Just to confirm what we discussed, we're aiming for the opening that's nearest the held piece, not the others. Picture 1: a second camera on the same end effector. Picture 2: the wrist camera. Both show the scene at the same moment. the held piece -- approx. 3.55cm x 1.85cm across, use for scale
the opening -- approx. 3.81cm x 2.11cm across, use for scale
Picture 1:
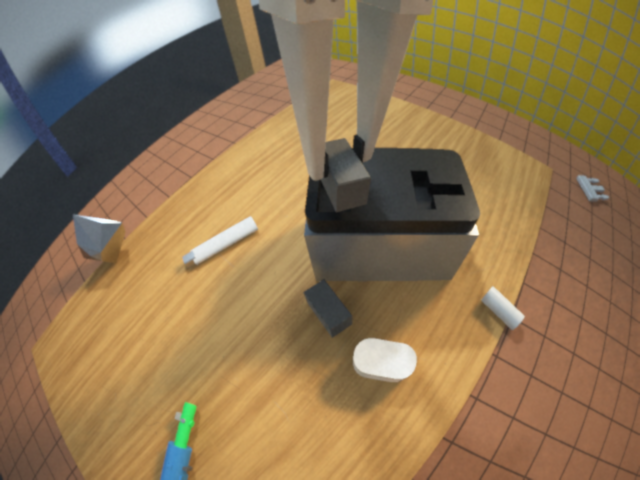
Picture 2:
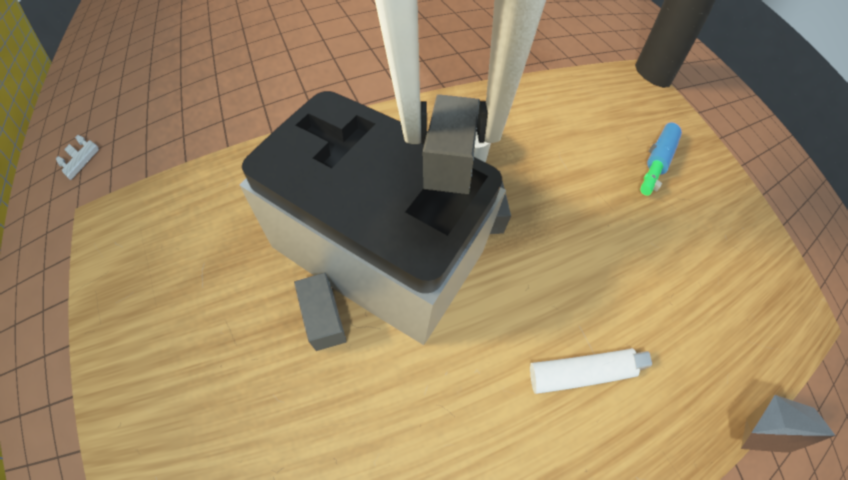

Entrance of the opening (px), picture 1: [334, 188]
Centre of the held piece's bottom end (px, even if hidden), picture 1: [340, 187]
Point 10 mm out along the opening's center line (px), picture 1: [333, 177]
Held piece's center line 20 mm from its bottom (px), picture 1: [341, 162]
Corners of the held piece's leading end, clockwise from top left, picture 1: [317, 171], [343, 165], [364, 204], [336, 211]
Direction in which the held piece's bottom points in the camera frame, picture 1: [0.01, 0.54, 0.84]
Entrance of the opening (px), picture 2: [448, 193]
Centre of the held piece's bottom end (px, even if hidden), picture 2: [451, 161]
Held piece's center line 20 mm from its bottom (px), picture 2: [453, 126]
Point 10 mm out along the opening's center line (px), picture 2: [450, 179]
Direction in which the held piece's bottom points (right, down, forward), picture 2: [0.01, 0.54, 0.84]
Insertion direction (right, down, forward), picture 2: [-0.05, 0.49, 0.87]
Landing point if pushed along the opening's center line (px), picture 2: [449, 176]
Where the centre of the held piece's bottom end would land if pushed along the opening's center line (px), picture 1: [341, 198]
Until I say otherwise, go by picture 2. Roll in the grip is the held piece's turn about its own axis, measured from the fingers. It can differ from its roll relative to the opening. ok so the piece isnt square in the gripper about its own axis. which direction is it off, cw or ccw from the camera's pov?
cw
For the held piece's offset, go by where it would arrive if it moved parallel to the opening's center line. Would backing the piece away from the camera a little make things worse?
Yes
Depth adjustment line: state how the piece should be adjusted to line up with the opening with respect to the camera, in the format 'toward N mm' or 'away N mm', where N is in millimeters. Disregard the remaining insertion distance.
toward 9.5 mm
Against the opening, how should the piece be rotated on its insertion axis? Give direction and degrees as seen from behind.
Clockwise 22°
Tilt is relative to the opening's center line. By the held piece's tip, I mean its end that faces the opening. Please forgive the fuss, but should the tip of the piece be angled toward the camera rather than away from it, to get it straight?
No
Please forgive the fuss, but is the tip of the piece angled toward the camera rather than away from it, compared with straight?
Yes
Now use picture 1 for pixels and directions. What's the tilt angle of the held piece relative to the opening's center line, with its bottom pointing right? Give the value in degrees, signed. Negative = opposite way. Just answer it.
-5
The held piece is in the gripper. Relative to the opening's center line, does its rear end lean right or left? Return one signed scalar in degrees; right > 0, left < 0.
5
